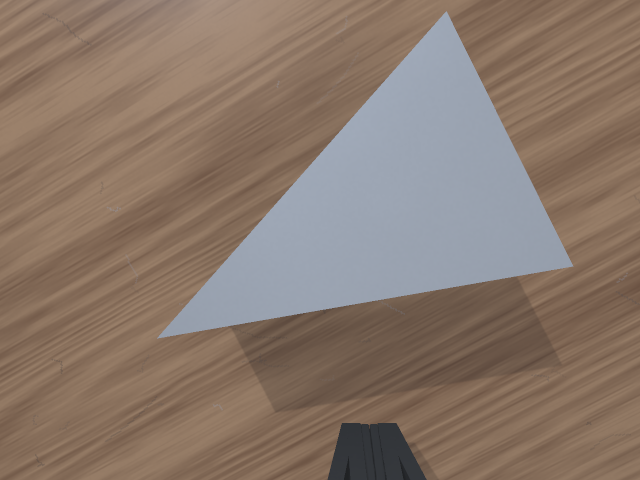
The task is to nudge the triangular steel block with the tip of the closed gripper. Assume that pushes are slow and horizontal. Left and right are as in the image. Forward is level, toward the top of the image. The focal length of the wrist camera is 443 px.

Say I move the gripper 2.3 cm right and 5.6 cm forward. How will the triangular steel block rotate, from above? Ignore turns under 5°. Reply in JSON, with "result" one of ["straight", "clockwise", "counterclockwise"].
{"result": "counterclockwise"}
